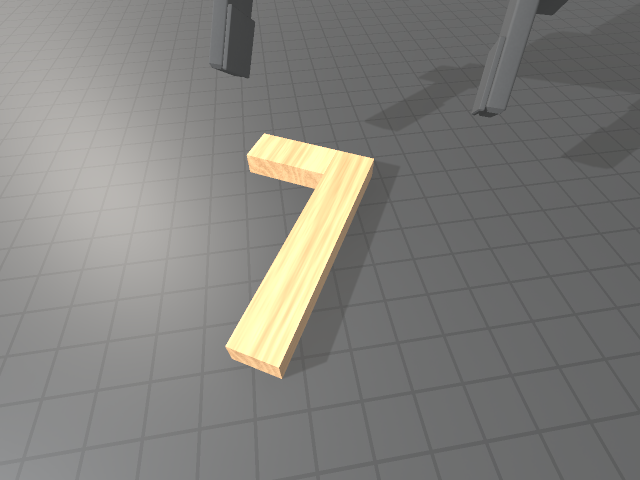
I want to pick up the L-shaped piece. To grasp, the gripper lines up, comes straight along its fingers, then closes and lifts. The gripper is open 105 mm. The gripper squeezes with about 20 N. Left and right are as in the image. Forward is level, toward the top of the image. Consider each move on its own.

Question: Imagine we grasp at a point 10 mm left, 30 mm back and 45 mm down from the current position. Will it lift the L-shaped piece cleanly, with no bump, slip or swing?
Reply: Yes

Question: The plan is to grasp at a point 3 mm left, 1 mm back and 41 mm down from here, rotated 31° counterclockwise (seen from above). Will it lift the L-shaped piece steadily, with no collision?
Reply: No.

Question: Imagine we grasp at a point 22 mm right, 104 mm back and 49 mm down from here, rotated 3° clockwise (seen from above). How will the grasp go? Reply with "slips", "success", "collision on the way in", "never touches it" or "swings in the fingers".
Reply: collision on the way in

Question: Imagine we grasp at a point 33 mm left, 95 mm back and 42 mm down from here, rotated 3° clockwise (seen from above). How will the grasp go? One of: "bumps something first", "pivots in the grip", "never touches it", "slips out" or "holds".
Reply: holds

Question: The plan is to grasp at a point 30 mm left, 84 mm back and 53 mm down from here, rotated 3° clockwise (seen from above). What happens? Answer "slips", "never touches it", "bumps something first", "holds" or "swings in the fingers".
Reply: bumps something first

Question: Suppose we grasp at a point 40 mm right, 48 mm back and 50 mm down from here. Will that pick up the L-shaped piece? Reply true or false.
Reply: false

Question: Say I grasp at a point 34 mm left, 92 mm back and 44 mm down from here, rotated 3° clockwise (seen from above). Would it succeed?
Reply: Yes.

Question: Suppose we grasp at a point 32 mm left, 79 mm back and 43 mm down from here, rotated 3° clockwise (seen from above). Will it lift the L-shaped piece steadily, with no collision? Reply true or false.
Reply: true

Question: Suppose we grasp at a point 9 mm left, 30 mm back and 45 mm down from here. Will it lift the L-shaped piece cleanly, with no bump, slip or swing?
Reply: Yes.

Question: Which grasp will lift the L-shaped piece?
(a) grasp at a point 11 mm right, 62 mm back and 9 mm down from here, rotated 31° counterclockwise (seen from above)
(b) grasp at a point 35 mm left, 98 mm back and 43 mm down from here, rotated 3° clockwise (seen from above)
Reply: (b)
